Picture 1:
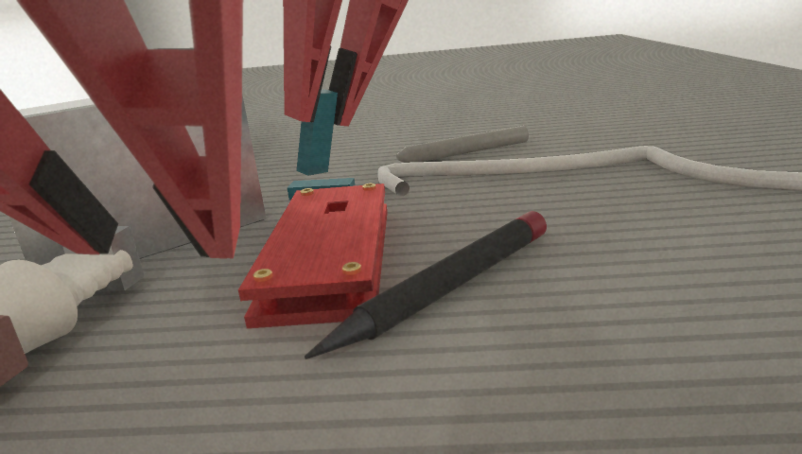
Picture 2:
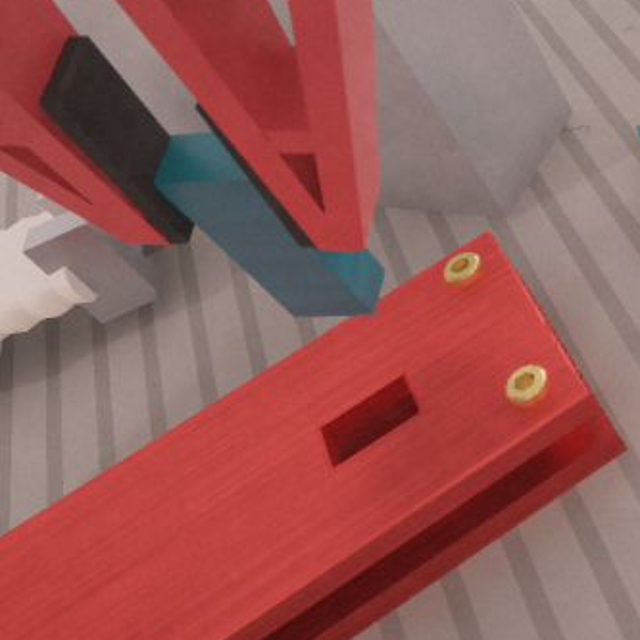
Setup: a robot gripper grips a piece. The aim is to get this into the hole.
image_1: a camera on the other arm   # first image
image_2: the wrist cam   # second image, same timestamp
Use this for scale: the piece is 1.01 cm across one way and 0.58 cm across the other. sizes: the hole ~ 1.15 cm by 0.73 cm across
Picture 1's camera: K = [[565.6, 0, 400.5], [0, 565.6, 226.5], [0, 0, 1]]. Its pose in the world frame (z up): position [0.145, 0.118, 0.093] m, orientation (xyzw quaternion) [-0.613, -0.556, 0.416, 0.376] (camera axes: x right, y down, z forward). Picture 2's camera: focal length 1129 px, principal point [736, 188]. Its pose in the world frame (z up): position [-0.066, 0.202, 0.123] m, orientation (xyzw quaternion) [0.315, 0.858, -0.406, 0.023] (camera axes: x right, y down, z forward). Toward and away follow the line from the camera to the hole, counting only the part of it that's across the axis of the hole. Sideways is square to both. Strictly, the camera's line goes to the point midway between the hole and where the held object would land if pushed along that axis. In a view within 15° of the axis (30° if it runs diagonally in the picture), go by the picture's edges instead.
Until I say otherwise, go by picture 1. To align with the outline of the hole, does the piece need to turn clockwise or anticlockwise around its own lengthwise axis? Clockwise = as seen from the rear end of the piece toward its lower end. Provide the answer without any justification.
anticlockwise
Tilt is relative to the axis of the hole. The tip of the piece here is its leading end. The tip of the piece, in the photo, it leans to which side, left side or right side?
left
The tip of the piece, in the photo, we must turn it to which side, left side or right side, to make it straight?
right
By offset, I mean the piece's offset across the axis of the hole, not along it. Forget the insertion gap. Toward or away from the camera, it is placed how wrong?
Too far away from the camera
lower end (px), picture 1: [312, 171]
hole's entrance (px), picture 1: [335, 207]
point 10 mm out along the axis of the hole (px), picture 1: [331, 180]
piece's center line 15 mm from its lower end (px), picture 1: [316, 130]
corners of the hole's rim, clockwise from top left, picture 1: [327, 202], [347, 200], [344, 212], [323, 213]
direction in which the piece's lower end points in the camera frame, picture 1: [-0.16, 0.92, 0.36]
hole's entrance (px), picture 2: [367, 418]
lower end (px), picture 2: [340, 293]
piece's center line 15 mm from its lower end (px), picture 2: [277, 228]
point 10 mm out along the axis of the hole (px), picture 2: [321, 370]
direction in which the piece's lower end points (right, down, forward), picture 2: [0.16, 0.54, 0.82]
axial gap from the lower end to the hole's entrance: 12.2 mm
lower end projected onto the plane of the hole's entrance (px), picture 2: [392, 354]
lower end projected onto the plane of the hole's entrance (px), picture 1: [317, 203]
